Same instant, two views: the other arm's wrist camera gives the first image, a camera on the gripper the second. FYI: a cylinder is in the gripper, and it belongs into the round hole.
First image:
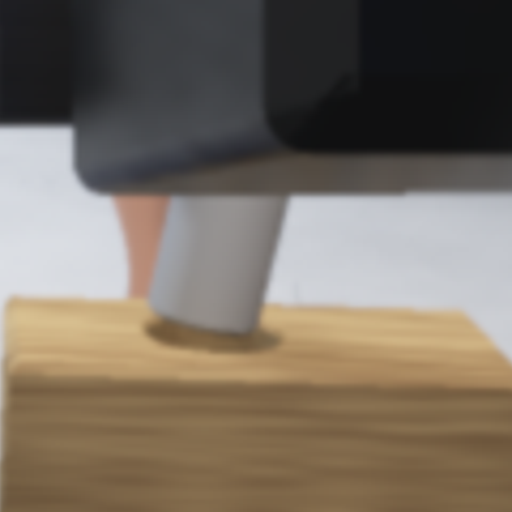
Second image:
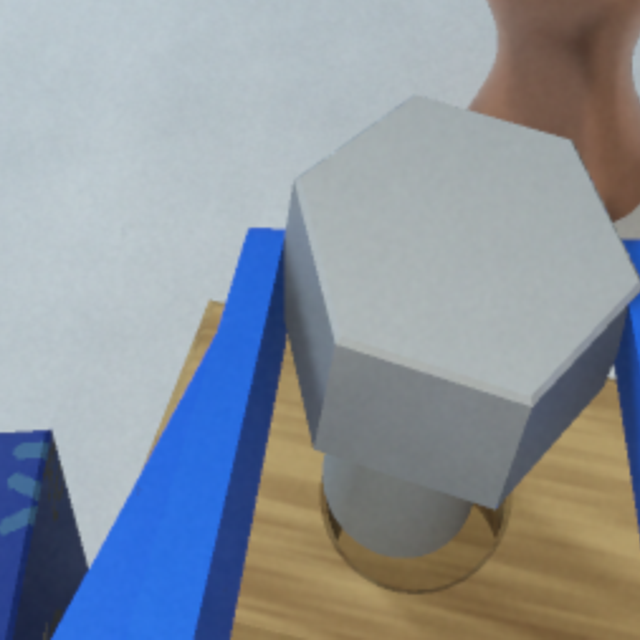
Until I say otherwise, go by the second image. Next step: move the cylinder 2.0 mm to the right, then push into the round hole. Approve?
No. Swing the cylinder's upper end 9 deg to the left, pivoting on its leading end. Then make that move, and slide it straight in.

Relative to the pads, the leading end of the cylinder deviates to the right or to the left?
Left
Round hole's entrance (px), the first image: (212, 332)
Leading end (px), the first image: (201, 319)
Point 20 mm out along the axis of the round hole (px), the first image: (222, 200)
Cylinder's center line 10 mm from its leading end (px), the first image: (216, 254)
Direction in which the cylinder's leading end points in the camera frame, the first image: [-0.19, 0.95, 0.26]
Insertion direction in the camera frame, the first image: [-0.03, 0.95, 0.30]
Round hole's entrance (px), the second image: (416, 487)
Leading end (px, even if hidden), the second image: (397, 479)
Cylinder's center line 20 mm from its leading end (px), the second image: (428, 368)
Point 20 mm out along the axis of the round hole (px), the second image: (415, 377)
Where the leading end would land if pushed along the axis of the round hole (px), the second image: (398, 489)
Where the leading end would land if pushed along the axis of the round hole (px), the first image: (200, 332)
